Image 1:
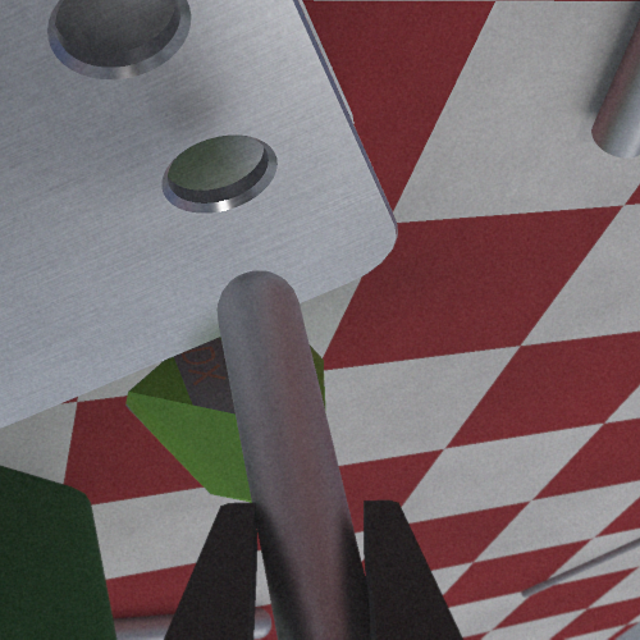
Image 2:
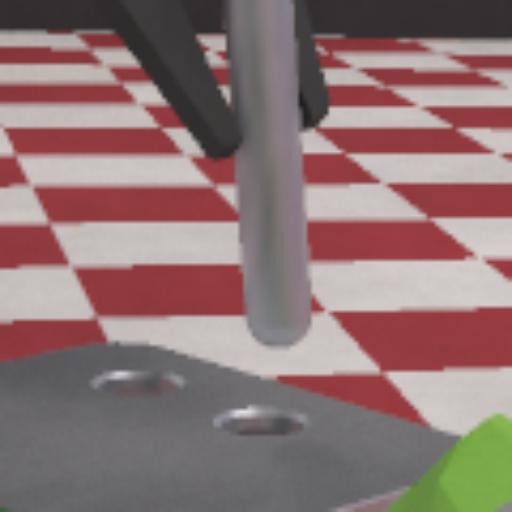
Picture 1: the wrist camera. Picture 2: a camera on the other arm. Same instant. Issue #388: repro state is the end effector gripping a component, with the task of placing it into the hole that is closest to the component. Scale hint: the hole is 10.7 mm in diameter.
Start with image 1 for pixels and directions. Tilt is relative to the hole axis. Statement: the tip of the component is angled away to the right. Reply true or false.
true

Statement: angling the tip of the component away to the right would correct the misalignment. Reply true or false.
false

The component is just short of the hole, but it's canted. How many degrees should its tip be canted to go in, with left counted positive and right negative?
+4°

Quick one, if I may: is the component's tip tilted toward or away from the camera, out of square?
Away

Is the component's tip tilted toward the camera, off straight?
No.

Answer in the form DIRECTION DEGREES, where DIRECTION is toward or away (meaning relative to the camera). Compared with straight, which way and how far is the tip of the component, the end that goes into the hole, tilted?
away 2

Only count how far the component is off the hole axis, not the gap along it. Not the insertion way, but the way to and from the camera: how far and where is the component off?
3.9 mm too far from the camera

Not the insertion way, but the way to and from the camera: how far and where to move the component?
3.9 mm closer to the camera
